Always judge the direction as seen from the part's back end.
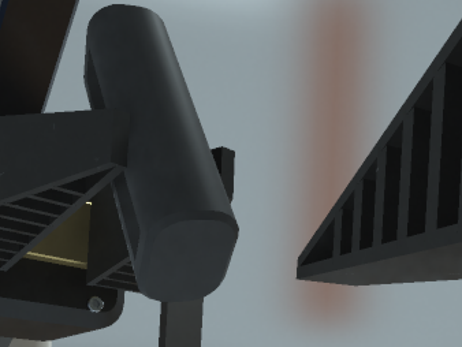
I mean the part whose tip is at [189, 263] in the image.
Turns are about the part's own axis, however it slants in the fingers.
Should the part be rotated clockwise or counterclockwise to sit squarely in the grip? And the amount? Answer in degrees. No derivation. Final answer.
Counterclockwise, 18.9 degrees
